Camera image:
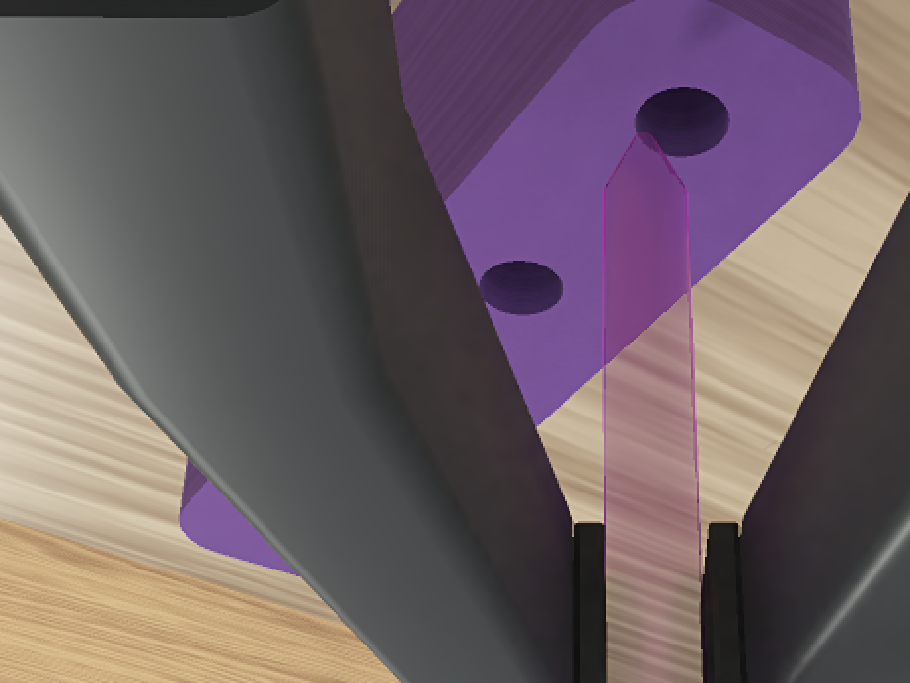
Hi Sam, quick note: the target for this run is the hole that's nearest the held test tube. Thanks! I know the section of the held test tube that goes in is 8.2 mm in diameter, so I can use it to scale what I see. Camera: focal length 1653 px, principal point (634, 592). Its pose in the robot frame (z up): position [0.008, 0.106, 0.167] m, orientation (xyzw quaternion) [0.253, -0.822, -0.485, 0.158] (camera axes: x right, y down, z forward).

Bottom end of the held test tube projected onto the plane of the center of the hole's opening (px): (642, 98)
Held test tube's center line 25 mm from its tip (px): (648, 345)
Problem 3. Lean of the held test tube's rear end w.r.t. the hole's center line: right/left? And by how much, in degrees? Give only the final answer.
0 degrees
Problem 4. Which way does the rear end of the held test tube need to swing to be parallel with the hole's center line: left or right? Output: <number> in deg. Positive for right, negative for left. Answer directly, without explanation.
0
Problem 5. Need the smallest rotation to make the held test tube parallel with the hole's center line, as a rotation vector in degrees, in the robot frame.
[0, 0, 0]
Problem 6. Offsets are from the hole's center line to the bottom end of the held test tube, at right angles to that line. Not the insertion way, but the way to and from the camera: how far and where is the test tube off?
3.5 mm too close to the camera
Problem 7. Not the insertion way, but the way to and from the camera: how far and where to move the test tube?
3.5 mm farther from the camera
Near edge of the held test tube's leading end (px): (643, 132)
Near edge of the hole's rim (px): (681, 87)
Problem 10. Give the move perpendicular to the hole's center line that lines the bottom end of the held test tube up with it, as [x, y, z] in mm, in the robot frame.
[-5.2, 0.4, 0.0]
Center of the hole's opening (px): (682, 122)
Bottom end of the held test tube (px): (643, 139)
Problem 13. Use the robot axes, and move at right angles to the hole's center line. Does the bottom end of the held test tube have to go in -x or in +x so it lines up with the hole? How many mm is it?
5.2 mm -x
